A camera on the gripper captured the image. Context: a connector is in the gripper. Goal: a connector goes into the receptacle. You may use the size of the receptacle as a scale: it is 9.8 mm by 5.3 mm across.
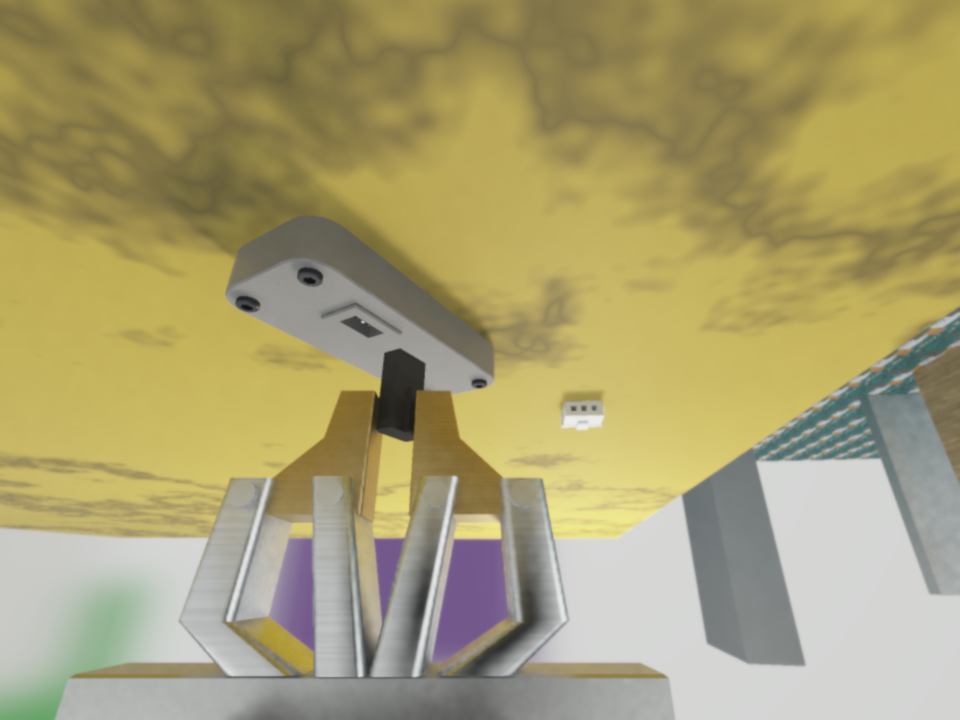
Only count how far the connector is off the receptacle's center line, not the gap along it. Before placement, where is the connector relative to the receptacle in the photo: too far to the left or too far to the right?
It's too far to the right.
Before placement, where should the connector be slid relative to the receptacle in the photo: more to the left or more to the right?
It should be slid more to the left.
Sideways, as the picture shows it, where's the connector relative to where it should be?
Too far right
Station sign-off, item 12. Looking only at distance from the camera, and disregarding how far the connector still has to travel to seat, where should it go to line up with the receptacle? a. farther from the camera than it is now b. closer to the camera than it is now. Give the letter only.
a
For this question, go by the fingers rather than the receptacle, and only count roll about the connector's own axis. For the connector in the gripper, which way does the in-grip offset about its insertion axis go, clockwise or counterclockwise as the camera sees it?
counterclockwise
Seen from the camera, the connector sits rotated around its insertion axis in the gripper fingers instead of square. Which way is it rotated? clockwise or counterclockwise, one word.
counterclockwise
